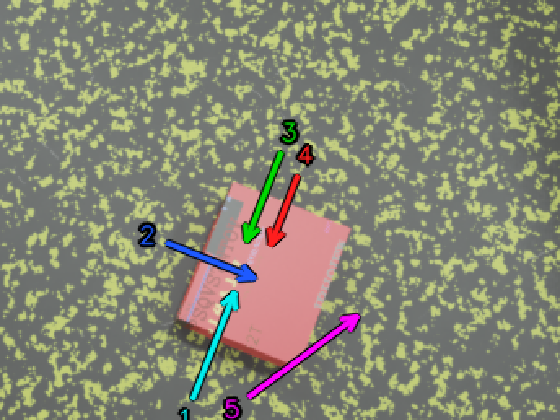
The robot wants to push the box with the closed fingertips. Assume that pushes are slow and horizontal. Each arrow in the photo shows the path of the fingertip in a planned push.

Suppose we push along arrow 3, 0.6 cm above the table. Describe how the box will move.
It slides, and turns counterclockwise by about 5° (seen from above).
